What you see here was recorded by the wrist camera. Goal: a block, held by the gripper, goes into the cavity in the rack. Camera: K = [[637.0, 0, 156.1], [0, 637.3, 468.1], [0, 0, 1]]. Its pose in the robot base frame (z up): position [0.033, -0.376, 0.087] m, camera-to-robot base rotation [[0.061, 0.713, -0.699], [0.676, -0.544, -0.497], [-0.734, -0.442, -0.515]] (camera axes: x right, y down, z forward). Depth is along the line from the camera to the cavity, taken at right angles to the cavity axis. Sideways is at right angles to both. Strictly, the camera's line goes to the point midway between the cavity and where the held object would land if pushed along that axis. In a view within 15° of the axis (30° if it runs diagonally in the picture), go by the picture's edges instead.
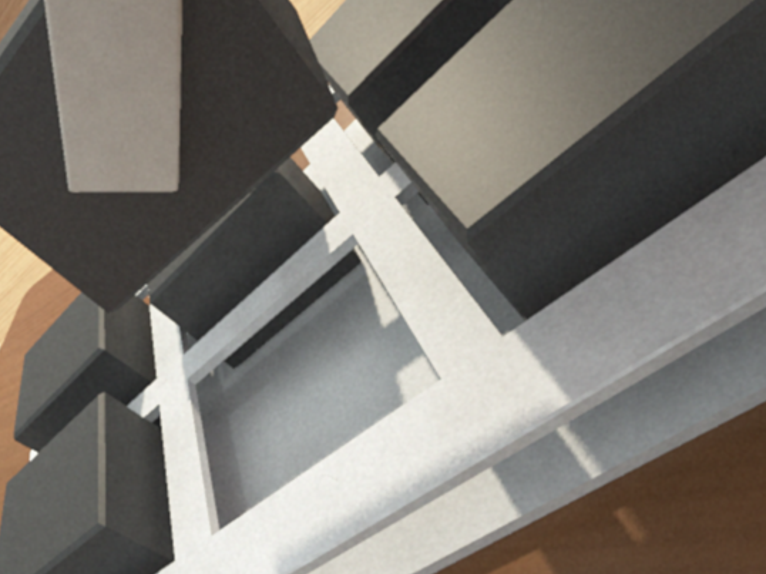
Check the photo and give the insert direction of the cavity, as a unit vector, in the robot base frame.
[0.00, 0.00, -1.00]
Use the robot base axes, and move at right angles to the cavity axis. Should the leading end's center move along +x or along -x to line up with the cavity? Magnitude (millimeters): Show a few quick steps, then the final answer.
Move down in the image ≈ 16.8 mm, along [0.26, -0.97, 0.00]
Move farther from the camera ≈ -0.1 mm, along [-0.97, -0.26, 0.00]
x: 16.8 × 0.26 + -0.1 × -0.97 = 4.5 mm
So: 4.5 mm +x
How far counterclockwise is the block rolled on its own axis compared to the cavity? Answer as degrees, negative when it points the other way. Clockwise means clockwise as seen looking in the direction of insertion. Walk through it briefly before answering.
Across its leading end, its midline runs from [125, 243] to [312, 63]
Matched to the cavity, that would run from [125, 249] to [310, 59]
So it's rolled about 6° clockwise
So: -6
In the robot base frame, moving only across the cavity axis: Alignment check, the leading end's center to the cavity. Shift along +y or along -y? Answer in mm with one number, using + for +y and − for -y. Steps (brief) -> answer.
Move down in the image ≈ 16.8 mm, along [0.26, -0.97, 0.00]
Move farther from the camera ≈ -0.1 mm, along [-0.97, -0.26, 0.00]
y: 16.8 × -0.97 + -0.1 × -0.26 = -16.3 mm
So: -16.3
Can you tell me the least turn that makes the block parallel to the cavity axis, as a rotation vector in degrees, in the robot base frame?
[2, 1, 0]
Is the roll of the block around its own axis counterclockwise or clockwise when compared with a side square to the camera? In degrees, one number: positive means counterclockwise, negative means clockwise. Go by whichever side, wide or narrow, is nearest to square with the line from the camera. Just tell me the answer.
-15
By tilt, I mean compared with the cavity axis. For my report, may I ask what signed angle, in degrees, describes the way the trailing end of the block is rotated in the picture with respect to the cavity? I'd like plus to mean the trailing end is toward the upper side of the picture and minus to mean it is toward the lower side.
+2°
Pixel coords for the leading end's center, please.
[209, 163]
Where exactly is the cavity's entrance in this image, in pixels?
[284, 379]
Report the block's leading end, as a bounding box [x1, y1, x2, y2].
[118, 22, 334, 309]
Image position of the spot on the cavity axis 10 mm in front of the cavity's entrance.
[248, 349]
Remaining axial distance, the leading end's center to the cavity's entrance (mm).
35.8 mm
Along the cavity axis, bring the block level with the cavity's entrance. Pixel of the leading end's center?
[352, 305]
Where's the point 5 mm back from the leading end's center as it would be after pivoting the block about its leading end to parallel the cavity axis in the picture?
[184, 138]
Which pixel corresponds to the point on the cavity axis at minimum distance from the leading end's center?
[136, 257]
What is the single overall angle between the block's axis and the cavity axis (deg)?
2
